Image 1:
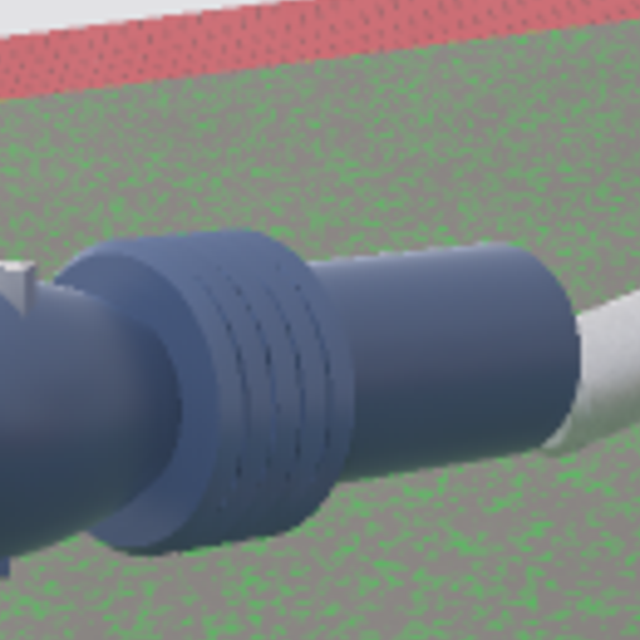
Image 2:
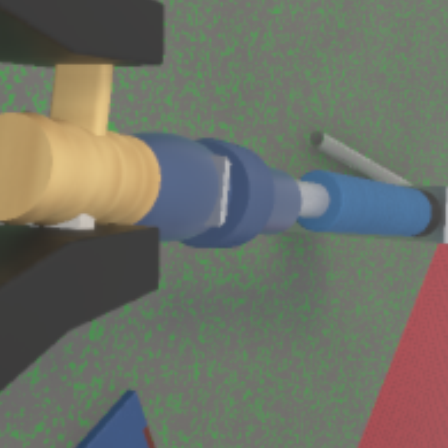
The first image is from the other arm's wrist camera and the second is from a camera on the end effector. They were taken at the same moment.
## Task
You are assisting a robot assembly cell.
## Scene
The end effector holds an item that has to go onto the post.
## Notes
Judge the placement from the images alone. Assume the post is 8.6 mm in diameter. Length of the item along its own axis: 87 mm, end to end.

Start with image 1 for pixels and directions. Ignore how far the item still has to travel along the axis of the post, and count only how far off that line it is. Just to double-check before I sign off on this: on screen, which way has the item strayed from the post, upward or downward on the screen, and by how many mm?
Upward, 4 mm

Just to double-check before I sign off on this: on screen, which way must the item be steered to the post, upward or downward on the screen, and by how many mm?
Downward, 4 mm

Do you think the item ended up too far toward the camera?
Yes

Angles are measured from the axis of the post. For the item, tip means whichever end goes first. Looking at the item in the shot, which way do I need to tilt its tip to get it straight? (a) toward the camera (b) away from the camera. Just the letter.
a

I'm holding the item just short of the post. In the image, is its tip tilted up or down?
Down
